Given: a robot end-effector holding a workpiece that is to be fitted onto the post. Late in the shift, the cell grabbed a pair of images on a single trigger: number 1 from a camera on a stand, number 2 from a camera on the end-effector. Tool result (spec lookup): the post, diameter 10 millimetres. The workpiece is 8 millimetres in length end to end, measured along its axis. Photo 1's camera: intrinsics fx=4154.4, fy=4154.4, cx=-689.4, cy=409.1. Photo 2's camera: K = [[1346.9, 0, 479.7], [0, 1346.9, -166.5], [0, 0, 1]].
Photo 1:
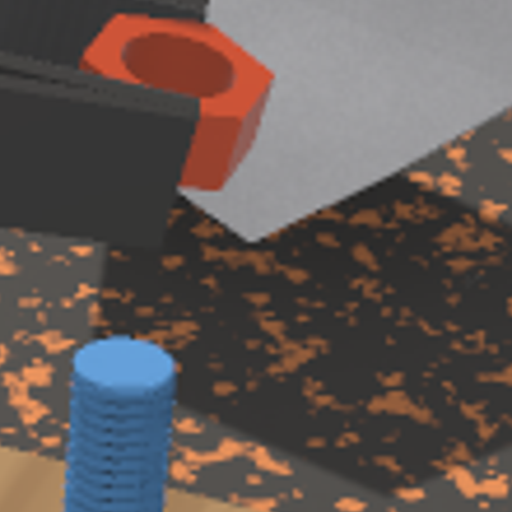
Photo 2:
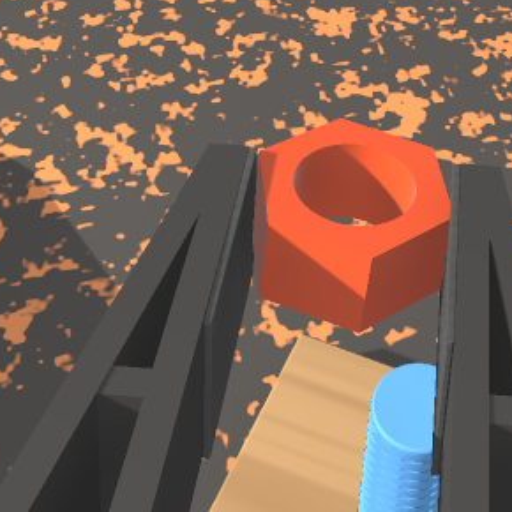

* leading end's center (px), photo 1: [156, 140]
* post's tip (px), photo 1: [124, 363]
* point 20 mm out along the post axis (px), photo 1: [138, 182]
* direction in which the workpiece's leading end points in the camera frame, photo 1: [-0.12, 0.78, 0.61]
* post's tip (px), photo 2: [420, 405]
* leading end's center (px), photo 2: [343, 258]
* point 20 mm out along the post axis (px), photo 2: [440, 276]
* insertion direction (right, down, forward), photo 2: [-0.12, 0.82, 0.56]
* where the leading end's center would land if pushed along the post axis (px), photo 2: [331, 385]
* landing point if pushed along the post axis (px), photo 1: [142, 315]
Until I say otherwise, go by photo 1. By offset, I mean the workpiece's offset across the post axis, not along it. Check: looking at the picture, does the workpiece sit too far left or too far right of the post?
Too far right
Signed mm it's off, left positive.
-1.4 mm
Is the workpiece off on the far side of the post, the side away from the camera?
Yes
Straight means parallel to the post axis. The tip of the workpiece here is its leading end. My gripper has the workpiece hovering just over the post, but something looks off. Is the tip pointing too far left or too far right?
Too far left.
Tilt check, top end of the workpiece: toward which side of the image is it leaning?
Right
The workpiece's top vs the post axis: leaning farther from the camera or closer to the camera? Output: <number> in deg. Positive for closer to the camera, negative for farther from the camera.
+3
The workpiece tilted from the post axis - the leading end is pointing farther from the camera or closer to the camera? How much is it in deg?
farther, 3°
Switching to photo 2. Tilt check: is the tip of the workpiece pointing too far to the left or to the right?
left
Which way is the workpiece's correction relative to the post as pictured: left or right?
Right
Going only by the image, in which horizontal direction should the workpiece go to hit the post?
Rightward
